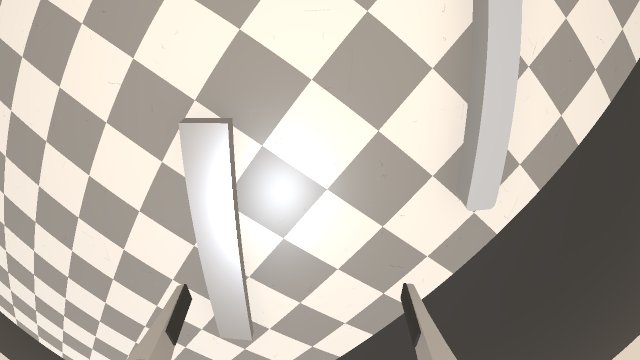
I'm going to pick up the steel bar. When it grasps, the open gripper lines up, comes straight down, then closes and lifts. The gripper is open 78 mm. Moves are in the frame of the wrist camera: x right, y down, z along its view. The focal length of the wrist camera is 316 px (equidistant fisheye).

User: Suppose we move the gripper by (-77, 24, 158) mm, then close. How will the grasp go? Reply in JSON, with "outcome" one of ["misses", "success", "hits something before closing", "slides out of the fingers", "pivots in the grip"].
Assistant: {"outcome": "success"}
